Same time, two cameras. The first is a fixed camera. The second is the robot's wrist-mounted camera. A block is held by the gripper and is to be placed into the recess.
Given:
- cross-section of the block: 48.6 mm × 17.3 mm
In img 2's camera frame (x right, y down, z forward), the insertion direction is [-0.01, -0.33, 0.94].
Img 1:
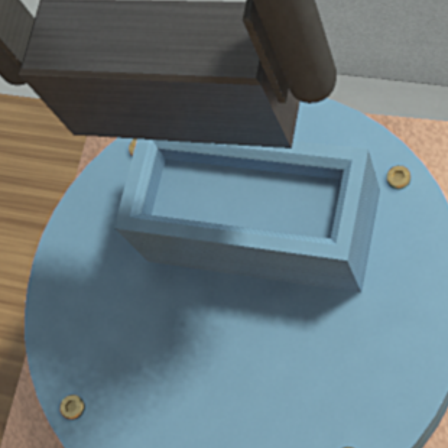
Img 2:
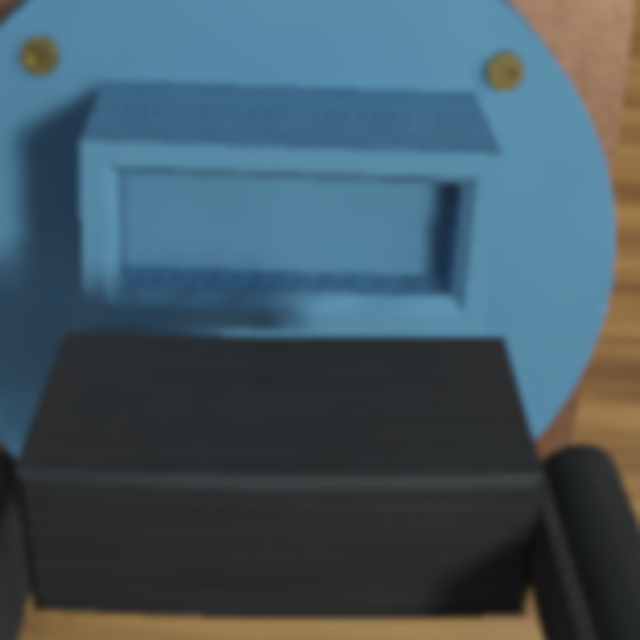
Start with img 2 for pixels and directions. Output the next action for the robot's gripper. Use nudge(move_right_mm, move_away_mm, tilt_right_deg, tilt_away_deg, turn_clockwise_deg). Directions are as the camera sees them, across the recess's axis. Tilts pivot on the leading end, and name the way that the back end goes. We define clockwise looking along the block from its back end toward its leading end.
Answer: nudge(0.9, 1.2, 2, 1, 2)
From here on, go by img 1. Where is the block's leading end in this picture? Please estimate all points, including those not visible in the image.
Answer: (188, 106)
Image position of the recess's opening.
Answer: (239, 189)
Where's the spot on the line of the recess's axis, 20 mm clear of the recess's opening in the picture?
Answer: (219, 157)
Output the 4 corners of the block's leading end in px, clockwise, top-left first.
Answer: (95, 70), (301, 79), (289, 146), (79, 133)
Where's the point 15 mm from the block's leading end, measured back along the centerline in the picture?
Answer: (166, 72)
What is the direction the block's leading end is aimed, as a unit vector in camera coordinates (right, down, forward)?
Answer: [0.24, 0.38, 0.89]
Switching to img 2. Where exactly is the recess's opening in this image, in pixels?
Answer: (288, 242)
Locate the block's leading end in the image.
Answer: (284, 399)
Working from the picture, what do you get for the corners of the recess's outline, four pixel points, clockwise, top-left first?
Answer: (117, 178), (463, 189), (452, 302), (119, 292)
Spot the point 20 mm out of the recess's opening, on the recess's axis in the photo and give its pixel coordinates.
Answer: (290, 307)
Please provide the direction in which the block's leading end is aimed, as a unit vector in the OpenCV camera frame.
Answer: [0.01, -0.31, 0.95]
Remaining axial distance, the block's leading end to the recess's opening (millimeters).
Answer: 44.4 mm
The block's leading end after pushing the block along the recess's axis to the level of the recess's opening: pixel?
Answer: (282, 234)
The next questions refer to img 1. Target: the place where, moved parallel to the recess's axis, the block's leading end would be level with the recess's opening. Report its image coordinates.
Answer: (236, 184)
